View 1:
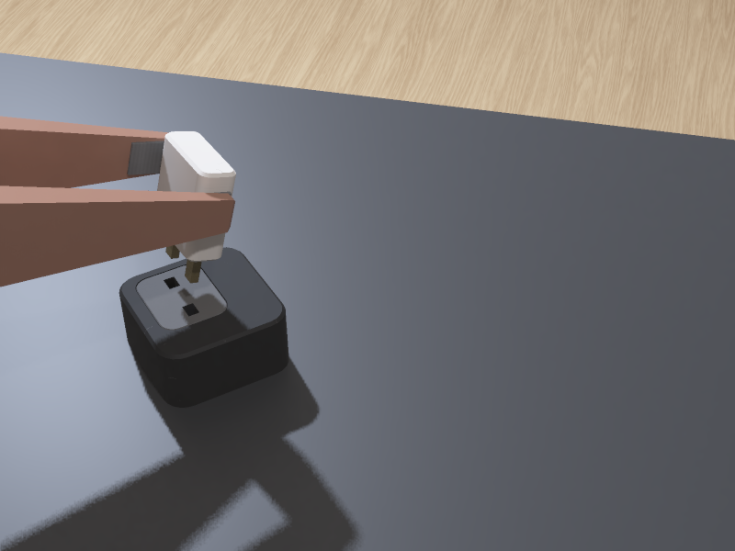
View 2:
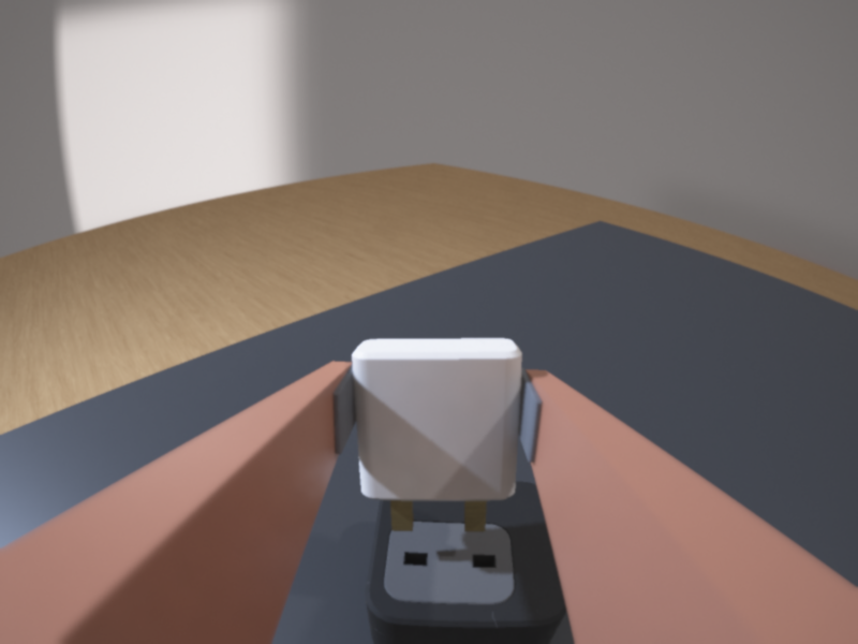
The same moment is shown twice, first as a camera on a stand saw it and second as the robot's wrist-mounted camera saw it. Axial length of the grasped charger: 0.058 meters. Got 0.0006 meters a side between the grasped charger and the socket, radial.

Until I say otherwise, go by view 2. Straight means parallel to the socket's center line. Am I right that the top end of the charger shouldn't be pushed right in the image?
No
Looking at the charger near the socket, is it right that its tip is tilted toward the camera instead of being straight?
Yes
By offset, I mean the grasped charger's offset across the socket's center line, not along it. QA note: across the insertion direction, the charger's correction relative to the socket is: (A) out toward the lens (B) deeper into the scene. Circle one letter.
A
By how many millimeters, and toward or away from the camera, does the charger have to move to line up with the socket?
3 mm toward the camera.
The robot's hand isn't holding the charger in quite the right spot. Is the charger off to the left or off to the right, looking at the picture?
It's off to the left.
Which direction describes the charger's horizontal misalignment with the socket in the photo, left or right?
Left
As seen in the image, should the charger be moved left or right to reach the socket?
Right
